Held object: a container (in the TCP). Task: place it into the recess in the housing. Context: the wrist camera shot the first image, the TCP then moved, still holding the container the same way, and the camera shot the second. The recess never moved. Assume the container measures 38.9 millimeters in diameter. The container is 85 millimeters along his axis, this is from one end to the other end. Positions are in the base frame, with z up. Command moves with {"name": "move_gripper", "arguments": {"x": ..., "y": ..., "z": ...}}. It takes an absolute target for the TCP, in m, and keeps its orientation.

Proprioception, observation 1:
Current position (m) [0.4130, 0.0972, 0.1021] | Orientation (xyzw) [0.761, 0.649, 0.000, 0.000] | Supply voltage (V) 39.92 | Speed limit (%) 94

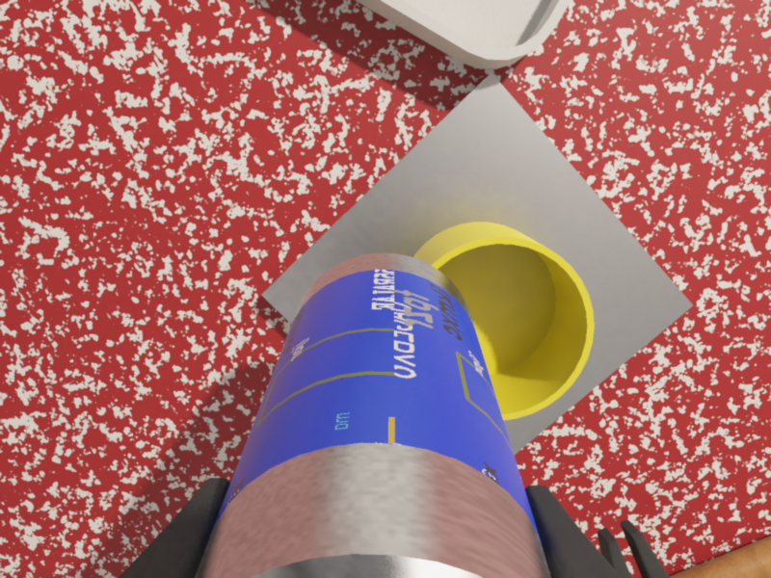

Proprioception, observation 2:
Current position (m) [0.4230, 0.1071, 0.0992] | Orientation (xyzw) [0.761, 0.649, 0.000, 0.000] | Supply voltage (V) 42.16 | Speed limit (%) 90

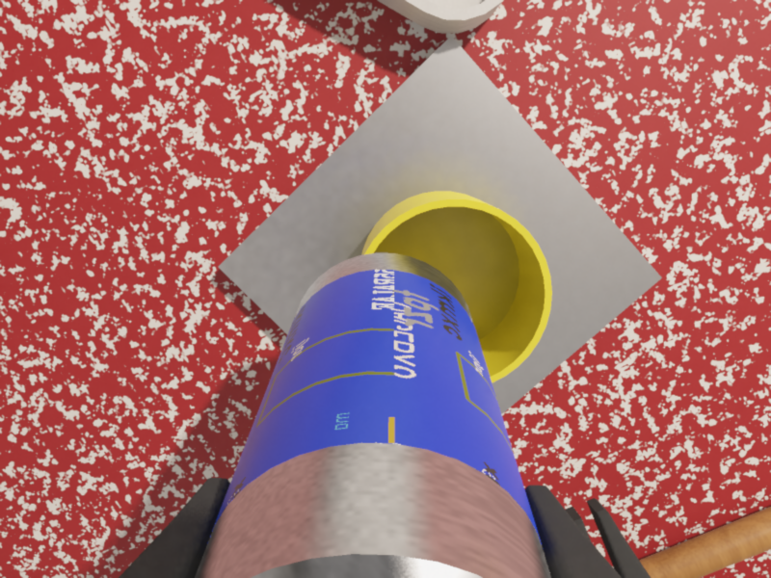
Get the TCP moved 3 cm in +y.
{"name": "move_gripper", "arguments": {"x": 0.4230, "y": 0.1371, "z": 0.0992}}
